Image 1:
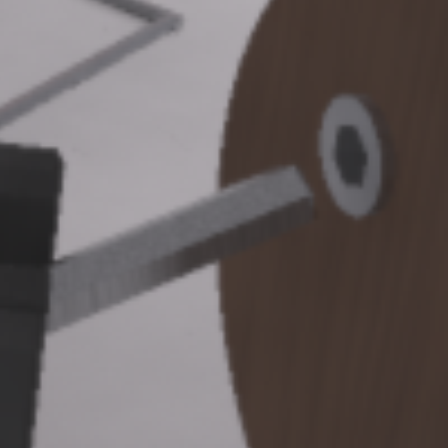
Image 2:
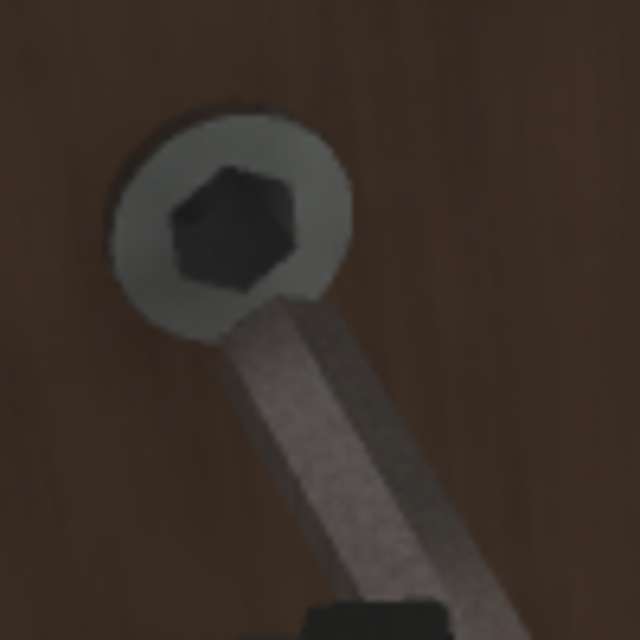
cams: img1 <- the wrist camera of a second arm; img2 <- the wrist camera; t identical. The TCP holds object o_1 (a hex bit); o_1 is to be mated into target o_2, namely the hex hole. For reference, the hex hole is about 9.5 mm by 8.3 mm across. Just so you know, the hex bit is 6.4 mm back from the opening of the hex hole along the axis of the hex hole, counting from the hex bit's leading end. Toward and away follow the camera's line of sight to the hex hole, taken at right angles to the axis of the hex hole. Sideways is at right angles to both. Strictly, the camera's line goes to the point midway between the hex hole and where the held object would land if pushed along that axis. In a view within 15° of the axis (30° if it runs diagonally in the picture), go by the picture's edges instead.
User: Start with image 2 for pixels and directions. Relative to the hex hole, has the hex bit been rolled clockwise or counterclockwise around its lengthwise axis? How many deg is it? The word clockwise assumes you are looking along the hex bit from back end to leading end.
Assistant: 0°
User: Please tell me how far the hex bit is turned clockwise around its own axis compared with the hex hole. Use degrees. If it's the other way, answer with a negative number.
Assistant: 0
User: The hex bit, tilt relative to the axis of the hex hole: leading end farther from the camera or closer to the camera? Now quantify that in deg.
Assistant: closer, 16°
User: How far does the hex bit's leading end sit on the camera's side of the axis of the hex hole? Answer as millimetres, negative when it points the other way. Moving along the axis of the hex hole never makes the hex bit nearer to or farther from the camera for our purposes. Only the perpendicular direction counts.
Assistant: -4.2
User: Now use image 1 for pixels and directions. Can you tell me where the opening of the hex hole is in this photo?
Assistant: (350, 156)
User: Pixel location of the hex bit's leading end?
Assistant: (301, 190)
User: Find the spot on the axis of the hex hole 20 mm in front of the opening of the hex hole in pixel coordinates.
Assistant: (215, 171)
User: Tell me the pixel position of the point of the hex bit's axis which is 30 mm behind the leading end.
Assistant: (100, 276)
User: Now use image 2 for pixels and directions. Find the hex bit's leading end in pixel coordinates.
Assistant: (273, 338)
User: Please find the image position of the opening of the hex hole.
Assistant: (235, 230)
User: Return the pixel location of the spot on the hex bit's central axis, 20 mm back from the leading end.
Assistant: (399, 559)
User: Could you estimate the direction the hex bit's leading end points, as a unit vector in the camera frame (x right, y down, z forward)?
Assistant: [-0.47, -0.70, 0.53]
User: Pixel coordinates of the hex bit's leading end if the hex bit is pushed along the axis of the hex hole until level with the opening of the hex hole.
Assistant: (241, 294)
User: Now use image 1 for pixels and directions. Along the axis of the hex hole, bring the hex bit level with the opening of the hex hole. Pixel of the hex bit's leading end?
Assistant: (344, 185)
